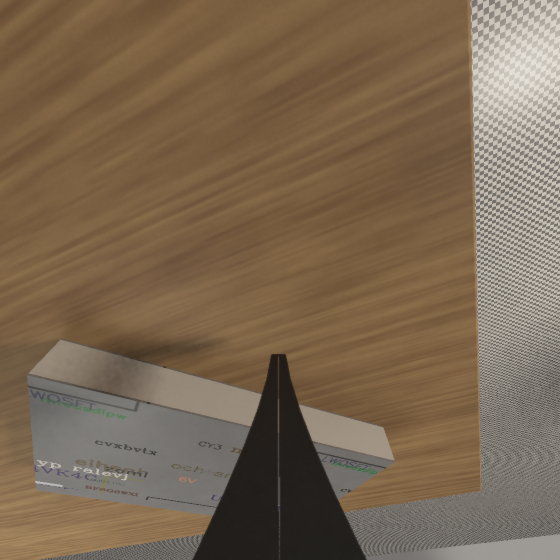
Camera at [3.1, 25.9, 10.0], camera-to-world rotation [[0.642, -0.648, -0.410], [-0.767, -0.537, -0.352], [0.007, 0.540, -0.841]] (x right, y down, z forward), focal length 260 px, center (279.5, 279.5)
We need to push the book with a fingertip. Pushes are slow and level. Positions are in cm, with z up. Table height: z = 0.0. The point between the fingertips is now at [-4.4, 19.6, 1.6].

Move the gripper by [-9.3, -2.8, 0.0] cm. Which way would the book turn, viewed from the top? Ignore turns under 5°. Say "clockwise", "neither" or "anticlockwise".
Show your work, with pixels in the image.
The push goes from [278, 358] to [221, 451].
In the image, it goes mostly down.
The center of mass is at [209, 458]. Projected to the push's height, it's at [207, 466].
The push's line passes through the center of mass.
Pushing down, through the center of mass, slides it with almost no turn.
Answer: neither
